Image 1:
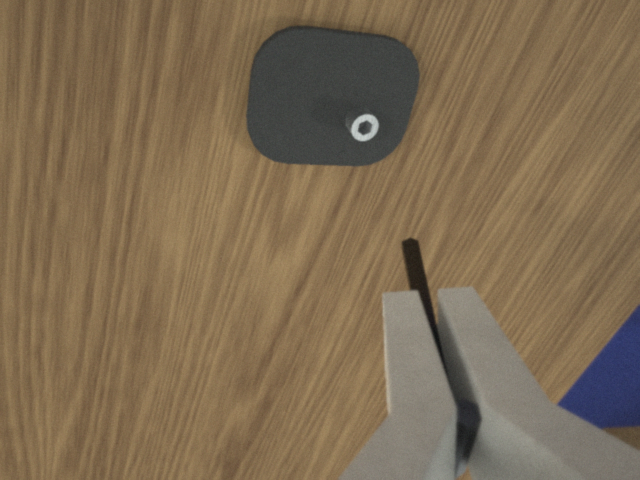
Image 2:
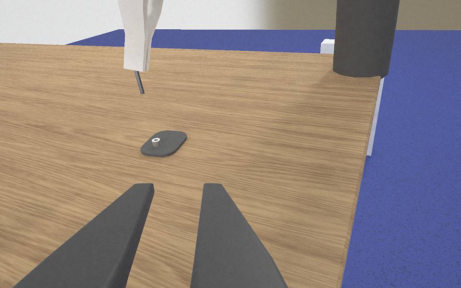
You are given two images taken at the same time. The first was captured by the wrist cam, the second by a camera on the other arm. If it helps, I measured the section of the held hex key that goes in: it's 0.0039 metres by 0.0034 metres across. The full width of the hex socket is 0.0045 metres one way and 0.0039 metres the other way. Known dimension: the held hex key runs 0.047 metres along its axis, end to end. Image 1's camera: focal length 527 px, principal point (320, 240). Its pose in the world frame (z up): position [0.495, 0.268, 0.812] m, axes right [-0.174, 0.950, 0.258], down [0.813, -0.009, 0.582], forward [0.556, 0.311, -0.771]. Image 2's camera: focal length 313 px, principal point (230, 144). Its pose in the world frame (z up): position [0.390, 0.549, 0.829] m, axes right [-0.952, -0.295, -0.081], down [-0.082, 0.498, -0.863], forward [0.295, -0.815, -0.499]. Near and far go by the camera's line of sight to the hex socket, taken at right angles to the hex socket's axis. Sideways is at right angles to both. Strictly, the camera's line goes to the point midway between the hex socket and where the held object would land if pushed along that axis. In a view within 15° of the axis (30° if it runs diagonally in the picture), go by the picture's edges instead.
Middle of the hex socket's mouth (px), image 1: (365, 127)
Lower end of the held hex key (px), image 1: (409, 243)
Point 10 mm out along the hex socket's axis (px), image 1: (377, 144)
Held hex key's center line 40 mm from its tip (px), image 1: (447, 430)
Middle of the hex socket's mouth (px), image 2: (155, 139)
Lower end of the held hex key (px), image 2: (142, 94)
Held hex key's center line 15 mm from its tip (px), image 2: (138, 77)
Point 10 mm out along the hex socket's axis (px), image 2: (153, 130)
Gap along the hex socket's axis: 45 mm
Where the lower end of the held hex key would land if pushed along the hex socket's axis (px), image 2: (152, 137)
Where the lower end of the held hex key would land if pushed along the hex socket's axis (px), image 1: (345, 146)
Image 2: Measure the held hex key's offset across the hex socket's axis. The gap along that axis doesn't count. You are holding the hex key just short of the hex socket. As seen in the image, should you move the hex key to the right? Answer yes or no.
Yes
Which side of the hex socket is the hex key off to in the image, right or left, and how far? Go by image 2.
Left, 2 mm
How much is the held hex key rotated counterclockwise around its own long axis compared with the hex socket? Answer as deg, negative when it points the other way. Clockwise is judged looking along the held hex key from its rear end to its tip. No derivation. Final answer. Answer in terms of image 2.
16
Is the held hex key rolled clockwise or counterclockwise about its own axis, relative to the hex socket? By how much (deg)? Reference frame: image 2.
Counterclockwise, 16 degrees
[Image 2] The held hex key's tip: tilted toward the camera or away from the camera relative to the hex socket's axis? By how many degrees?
Toward, 16 degrees
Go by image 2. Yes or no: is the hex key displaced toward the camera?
No
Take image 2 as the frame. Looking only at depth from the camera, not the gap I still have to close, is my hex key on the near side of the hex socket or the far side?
It's on the far side.
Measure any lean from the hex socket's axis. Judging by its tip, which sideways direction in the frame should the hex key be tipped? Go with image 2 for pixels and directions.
Left
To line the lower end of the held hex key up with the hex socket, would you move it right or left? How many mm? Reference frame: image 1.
Right, 7 mm
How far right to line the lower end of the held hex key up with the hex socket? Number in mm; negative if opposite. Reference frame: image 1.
7
